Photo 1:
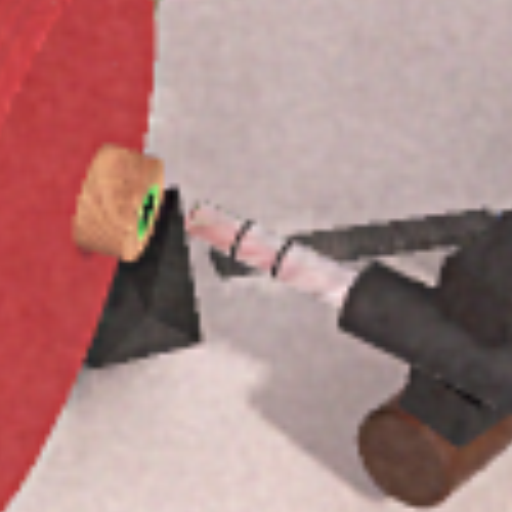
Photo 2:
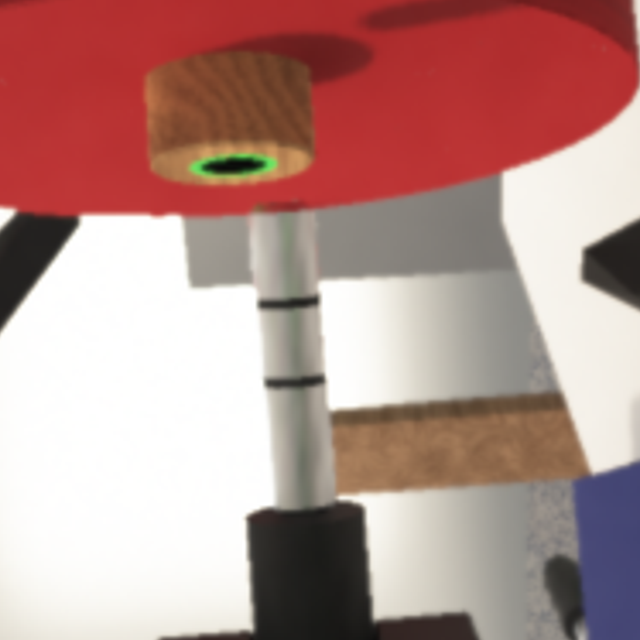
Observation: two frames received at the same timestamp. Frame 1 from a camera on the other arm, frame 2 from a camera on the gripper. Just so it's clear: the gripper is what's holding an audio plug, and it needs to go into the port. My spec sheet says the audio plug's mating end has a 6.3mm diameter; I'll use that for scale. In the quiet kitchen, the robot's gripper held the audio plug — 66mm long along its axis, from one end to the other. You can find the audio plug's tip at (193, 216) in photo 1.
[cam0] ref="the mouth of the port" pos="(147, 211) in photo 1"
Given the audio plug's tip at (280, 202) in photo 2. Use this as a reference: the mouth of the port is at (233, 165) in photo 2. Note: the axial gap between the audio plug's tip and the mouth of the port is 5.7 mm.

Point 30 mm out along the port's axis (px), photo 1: (331, 265)
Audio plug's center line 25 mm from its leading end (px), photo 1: (329, 281)
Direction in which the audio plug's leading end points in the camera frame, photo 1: [-0.79, -0.48, 0.39]
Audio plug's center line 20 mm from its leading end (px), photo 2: (296, 409)
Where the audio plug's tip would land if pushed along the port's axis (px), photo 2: (276, 143)
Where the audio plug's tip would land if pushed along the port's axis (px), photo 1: (160, 206)
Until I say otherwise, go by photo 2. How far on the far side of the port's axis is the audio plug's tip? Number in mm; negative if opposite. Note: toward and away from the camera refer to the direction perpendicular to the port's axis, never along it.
-7.5
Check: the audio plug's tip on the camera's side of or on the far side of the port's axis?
Camera's side
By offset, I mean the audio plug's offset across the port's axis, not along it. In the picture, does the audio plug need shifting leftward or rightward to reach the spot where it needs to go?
It needs shifting leftward.
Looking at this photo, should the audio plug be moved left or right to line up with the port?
It should be moved left.
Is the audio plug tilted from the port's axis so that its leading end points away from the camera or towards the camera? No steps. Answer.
Towards
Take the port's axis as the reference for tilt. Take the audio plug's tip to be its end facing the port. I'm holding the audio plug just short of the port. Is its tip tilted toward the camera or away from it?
Toward the camera.
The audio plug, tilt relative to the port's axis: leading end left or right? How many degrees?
1 degree left
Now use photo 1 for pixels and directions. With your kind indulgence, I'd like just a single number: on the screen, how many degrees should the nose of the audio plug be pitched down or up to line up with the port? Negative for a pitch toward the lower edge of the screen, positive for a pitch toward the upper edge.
-9°
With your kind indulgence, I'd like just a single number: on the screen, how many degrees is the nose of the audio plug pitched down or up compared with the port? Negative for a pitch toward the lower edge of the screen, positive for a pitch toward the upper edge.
+9°
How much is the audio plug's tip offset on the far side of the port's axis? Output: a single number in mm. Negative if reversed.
8.6
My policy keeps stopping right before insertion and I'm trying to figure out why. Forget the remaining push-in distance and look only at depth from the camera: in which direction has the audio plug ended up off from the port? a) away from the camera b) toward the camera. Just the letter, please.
a
